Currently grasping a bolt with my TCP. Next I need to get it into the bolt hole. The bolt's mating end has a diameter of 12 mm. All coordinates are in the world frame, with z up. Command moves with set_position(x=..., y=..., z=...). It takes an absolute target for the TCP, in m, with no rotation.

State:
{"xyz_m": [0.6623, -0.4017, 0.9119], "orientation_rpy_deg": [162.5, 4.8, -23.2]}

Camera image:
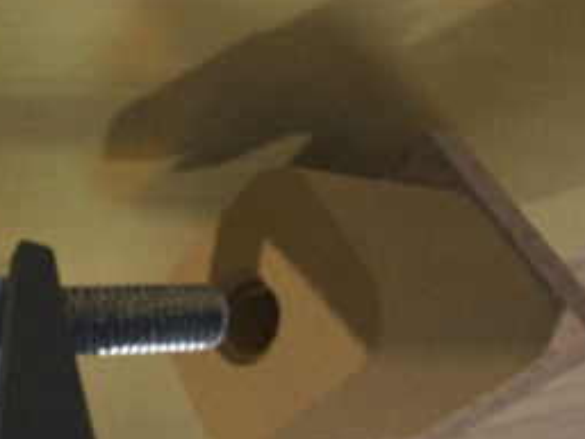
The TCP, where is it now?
[0.6623, -0.4017, 0.9119]

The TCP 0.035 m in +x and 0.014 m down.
set_position(x=0.6973, y=-0.4017, z=0.8979)
